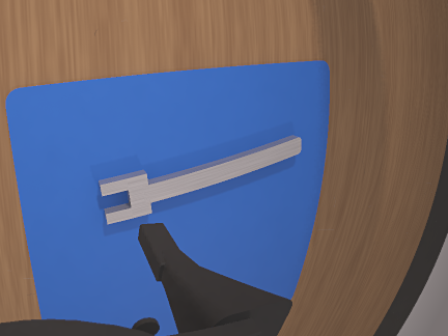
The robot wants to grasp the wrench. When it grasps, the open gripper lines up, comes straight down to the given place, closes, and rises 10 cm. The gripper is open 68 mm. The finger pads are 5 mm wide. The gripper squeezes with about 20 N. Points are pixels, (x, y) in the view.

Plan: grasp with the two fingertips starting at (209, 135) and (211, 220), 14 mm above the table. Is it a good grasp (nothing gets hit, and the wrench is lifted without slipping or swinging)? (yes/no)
no
